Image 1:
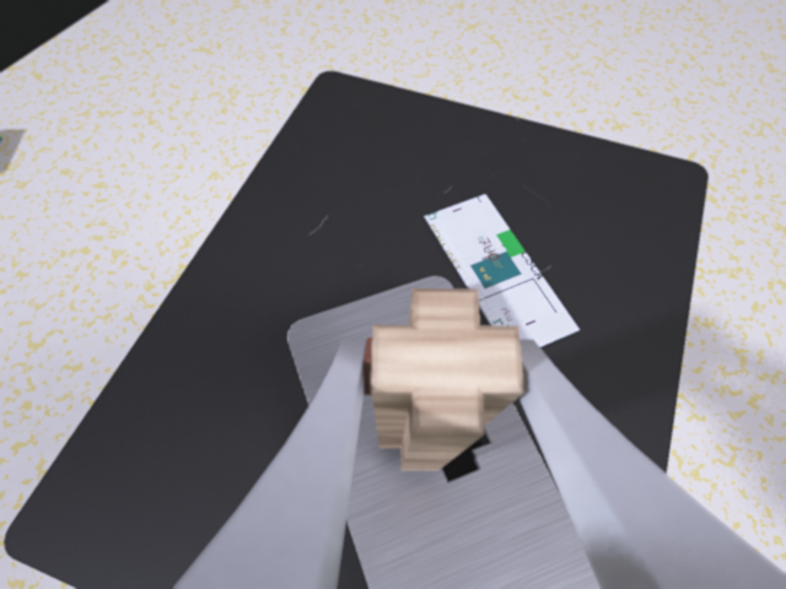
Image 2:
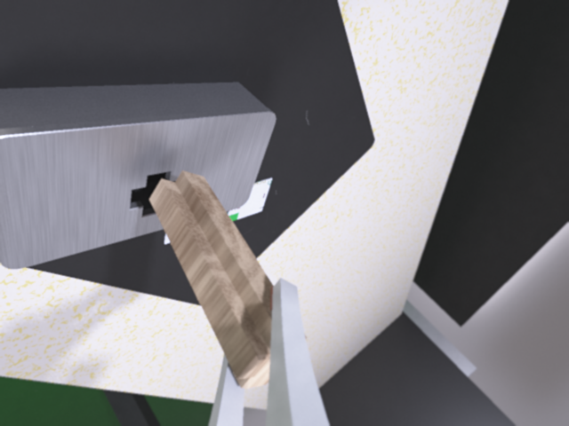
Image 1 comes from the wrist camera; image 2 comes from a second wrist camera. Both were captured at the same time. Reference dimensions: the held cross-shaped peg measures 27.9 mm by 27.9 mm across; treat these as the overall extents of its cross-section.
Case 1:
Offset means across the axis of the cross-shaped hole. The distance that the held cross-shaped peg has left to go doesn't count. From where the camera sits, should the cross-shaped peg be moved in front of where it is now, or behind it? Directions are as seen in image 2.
behind
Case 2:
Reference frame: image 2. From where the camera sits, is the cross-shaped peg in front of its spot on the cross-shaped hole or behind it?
in front
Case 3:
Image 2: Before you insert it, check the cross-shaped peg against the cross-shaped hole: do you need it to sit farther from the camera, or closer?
Farther
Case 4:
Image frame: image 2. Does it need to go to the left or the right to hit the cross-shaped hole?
left
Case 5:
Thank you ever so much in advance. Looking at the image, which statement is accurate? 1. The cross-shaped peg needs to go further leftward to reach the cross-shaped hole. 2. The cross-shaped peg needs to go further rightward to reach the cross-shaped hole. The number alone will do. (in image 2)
1
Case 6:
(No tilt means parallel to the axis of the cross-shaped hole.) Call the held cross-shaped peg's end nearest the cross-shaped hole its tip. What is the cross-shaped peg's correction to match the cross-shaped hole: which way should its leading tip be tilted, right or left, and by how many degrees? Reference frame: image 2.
Left, 7 degrees
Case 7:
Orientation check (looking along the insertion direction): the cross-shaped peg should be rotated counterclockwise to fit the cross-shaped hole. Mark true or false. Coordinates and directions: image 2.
True
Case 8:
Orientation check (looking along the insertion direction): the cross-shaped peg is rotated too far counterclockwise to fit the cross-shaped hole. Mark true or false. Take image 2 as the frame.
False
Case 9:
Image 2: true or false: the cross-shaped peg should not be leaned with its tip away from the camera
true
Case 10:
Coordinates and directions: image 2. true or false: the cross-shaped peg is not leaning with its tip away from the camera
false
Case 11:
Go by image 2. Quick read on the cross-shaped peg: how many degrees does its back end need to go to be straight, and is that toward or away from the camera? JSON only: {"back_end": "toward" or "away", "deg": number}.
{"back_end": "away", "deg": 8}
